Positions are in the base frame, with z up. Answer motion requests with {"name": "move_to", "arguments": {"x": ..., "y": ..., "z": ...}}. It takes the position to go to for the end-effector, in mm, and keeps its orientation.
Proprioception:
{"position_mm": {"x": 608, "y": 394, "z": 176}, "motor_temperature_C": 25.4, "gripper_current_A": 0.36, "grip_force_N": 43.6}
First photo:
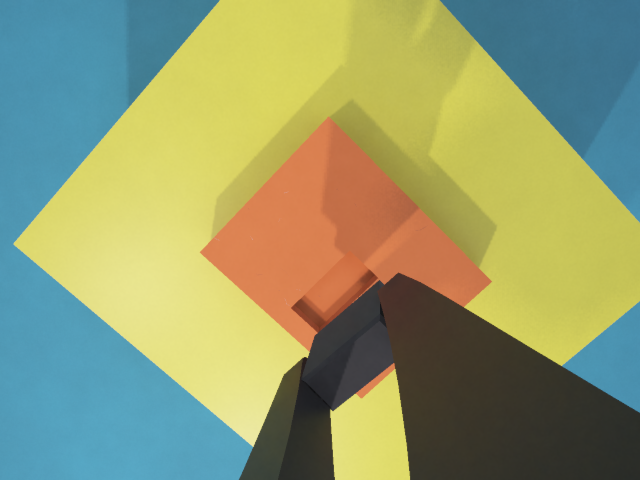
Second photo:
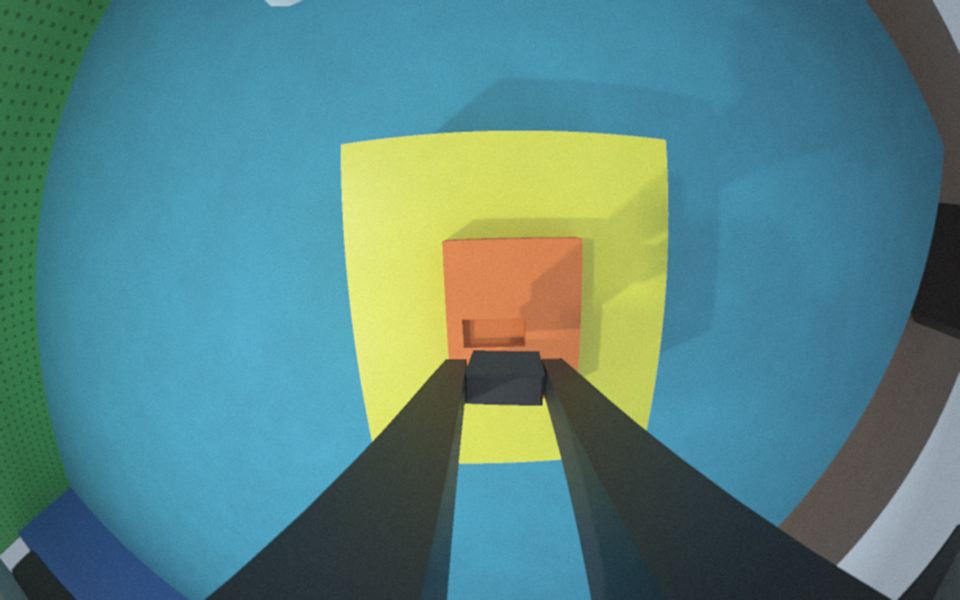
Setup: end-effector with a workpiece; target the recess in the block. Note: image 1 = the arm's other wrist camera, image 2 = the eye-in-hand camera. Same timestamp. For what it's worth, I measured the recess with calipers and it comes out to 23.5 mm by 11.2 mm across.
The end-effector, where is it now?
{"x": 608, "y": 394, "z": 176}
